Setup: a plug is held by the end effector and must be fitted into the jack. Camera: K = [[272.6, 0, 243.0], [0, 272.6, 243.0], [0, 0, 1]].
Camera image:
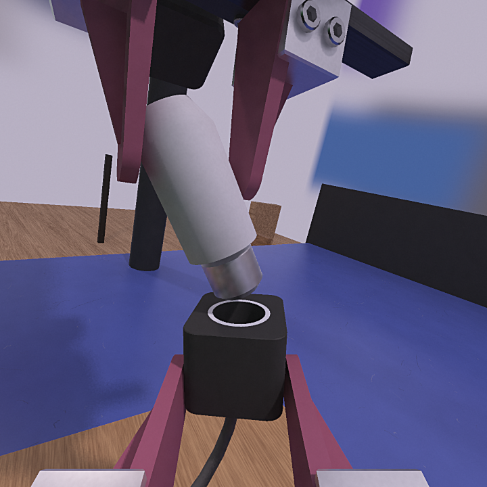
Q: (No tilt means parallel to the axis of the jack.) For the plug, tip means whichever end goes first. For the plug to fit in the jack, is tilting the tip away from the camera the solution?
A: No
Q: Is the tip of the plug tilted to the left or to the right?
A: The tip is tilted to the right.
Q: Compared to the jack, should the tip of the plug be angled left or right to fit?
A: Left.
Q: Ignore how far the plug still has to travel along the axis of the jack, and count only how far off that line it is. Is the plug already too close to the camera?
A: No
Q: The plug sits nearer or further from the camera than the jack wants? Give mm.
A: Further, 2.0 mm.
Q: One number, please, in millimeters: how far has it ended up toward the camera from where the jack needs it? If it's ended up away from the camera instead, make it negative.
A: -2.0 mm
